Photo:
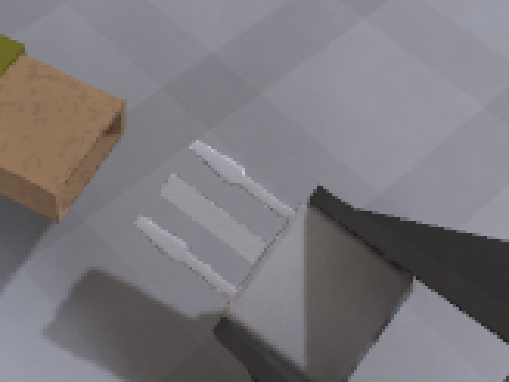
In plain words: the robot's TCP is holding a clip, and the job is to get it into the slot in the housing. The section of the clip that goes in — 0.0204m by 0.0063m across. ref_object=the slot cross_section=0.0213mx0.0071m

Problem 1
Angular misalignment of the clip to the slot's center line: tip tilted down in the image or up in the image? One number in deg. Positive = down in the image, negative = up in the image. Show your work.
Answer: Tip at (166, 182)
30 mm back along its center line: (306, 288)
If it were straight, that would be at (324, 258)
The difference has a component of 34.8 px down in the image
At about 5.97 px/mm, that's 34.8 / 5.97 = 5.8 mm
Its rear end leans asin(5.8 / 30) = 11° that way, so its tip points up in the image
So: -11

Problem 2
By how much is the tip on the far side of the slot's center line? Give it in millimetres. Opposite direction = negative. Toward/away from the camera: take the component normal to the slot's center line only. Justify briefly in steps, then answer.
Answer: Tip at (166, 182), slot at (92, 161)
Gap along the axis ≈ 15.5 mm
Pushed straight in, it lands at (91, 146)
Its miss has a component of 7.3 px toward the camera
Scale that way ≈ 1.77 px/mm
Offset = 7.3 / 1.77 = 4.1 mm
So: -4.1

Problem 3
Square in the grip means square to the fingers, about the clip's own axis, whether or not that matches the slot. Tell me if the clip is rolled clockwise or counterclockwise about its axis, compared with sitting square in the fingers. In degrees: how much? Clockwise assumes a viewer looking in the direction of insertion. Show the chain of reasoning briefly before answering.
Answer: Across its tip, its midline runs from (135, 224) to (197, 140)
Square in the fingers, that would run from (135, 224) to (197, 140)
So it's rolled about 0°
So: 0°

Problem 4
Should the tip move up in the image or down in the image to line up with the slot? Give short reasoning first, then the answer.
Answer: Tip at (166, 182), slot at (92, 161)
Gap along the axis ≈ 15.5 mm
Pushed straight in, it lands at (91, 146)
Its miss has a component of 12.9 px up in the image
Scale that way ≈ 5.47 px/mm
Offset = 12.9 / 5.47 = 2.4 mm
So: down

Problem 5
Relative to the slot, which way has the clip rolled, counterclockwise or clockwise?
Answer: counterclockwise

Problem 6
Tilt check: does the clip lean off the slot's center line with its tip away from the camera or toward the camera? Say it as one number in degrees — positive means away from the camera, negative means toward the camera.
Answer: -9

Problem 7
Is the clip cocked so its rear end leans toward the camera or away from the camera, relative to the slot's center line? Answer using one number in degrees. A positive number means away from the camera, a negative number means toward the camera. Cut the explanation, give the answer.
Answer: 9
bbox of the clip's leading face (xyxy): [132, 139, 198, 224]
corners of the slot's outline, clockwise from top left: (121, 109), (121, 132), (62, 214), (60, 193)
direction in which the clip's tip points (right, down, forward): [-0.79, -0.58, 0.19]
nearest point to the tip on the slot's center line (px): (165, 196)
